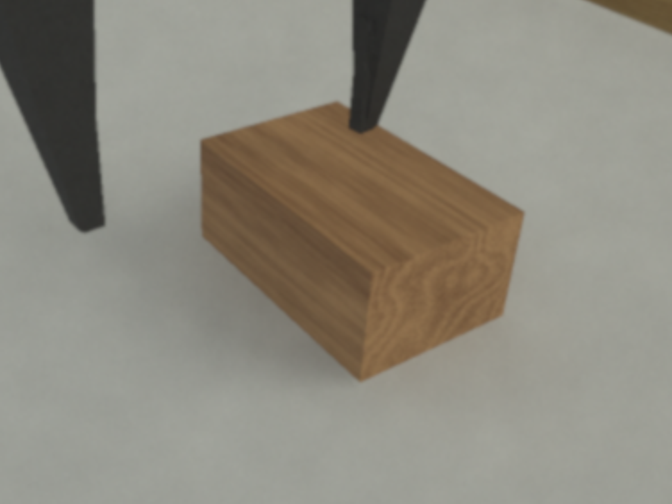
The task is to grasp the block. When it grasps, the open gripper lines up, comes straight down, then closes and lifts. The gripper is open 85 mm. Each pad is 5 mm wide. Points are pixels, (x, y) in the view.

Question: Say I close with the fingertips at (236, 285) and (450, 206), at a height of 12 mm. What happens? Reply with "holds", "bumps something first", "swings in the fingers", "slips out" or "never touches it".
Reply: holds
